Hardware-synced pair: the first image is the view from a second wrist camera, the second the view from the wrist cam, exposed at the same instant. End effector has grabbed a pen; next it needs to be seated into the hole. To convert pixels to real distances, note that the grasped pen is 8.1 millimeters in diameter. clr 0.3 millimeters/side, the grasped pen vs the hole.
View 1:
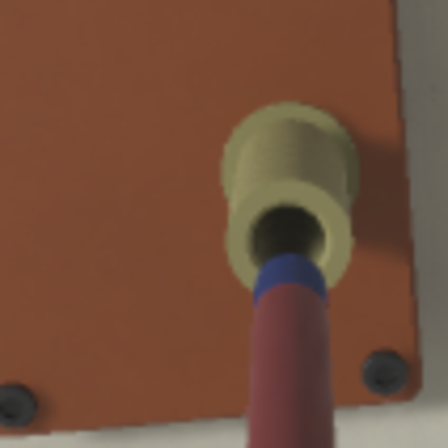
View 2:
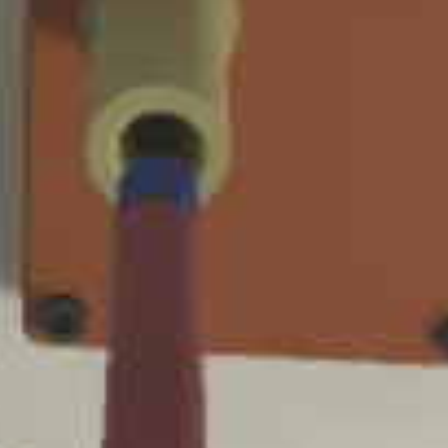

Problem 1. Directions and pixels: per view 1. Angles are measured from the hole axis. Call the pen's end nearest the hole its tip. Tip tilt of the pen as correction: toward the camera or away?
As correction, the tip should be tilted 3° away from the camera.
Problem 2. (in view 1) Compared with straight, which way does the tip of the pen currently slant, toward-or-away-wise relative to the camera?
Toward the camera
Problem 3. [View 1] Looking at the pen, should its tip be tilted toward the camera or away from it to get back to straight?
away
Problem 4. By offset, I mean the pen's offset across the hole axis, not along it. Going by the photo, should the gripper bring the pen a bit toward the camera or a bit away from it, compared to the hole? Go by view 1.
A bit toward the camera, 1.8 mm.
